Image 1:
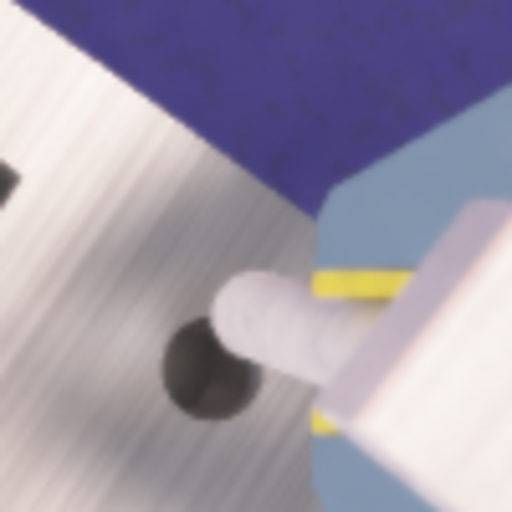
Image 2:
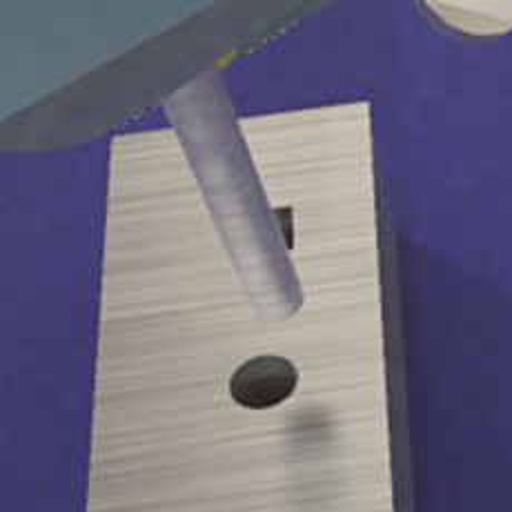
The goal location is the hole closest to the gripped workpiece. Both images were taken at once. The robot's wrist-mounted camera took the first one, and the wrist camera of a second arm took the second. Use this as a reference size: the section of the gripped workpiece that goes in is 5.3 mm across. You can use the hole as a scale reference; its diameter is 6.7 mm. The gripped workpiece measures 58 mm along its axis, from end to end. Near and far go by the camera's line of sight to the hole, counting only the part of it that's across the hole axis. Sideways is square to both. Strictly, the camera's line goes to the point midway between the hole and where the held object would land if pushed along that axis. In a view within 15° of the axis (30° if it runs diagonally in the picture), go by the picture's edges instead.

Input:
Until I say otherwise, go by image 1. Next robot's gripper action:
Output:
Swing the gripped workpiece's rear end 4 deg up in the image, pivoting on its tip. Shift the gripped workpiece 3.4 mm down in the image. Then slide it straight in.
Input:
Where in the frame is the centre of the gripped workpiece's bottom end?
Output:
(254, 314)
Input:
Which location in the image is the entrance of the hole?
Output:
(213, 369)
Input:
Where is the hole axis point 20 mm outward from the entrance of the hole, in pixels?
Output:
(289, 372)
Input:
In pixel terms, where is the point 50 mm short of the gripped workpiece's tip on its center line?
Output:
(487, 382)
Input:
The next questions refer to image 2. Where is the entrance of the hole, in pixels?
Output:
(263, 381)
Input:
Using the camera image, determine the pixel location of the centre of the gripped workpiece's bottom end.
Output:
(277, 302)
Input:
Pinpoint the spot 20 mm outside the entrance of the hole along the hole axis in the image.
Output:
(222, 242)
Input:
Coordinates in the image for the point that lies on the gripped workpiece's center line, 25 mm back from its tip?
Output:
(203, 119)
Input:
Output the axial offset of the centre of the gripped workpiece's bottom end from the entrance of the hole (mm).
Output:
9.3 mm
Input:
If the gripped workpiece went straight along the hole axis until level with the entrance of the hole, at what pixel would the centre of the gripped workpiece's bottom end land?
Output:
(295, 364)
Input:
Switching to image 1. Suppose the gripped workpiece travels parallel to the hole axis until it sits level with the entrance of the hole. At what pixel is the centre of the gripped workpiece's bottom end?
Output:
(220, 316)
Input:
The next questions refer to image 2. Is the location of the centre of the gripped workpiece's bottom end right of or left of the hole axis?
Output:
Right
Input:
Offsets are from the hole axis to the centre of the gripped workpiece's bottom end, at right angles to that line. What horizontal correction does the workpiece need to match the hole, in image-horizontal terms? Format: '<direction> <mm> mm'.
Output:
left 3.3 mm
